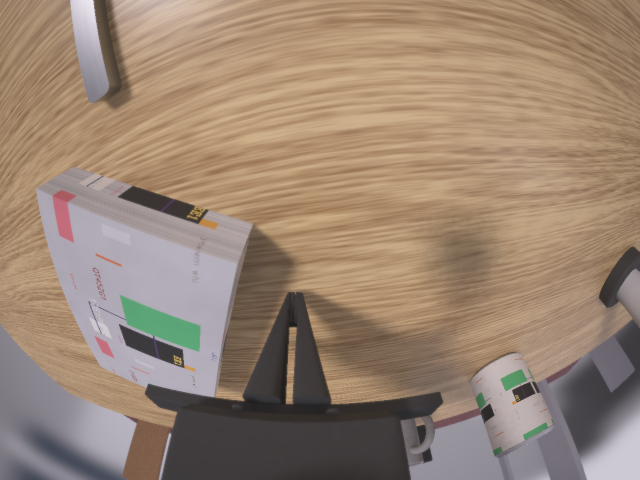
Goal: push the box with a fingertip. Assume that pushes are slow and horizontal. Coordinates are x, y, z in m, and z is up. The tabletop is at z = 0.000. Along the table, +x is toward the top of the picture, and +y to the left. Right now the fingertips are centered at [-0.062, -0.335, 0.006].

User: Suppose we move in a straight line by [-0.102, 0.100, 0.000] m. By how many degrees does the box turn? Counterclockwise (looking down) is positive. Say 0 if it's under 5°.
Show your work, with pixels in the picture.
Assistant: The push goes from [295, 294] to [196, 368].
In the picture, it goes mostly left.
The center of mass is at [143, 322]. Projected to the push's height, it's at [149, 312].
The push's line passes below the center of mass.
Pushing left, below the center of mass, turns it clockwise.
Answer: -14

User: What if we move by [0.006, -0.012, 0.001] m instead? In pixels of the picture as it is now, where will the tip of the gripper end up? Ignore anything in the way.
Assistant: [317, 287]

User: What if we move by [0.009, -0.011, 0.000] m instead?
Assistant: [313, 282]
